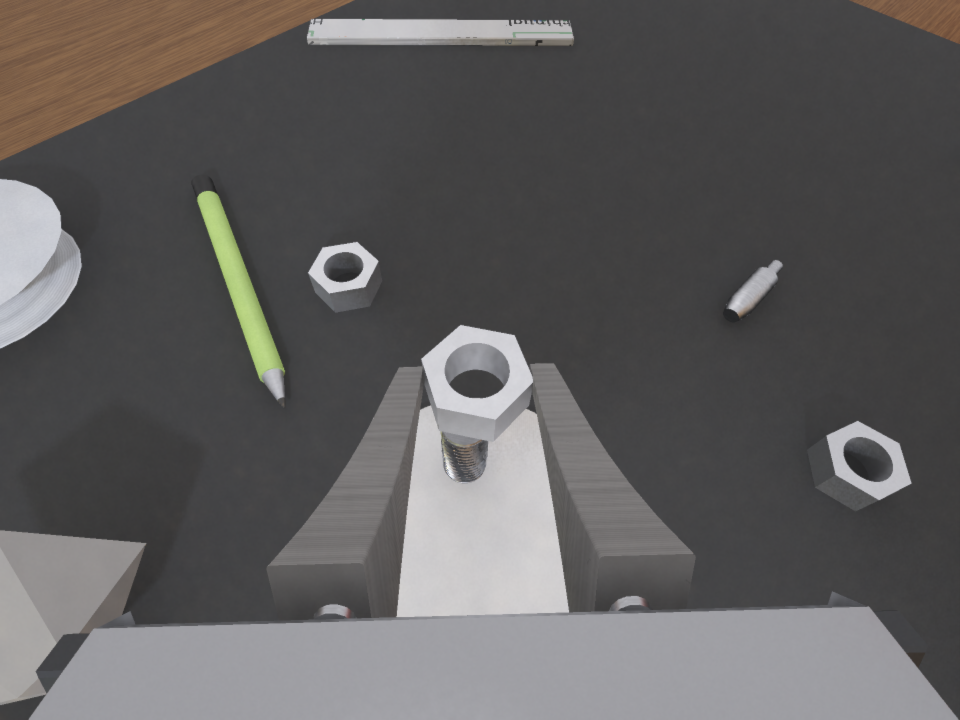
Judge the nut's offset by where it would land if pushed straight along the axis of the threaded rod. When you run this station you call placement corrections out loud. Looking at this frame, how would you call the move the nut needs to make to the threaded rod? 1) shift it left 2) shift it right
1

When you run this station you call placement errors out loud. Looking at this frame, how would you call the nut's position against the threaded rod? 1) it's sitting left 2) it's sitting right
2

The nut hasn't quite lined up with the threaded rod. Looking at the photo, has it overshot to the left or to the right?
It has overshot to the right.

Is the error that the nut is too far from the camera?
No

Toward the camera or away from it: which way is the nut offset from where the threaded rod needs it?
Toward
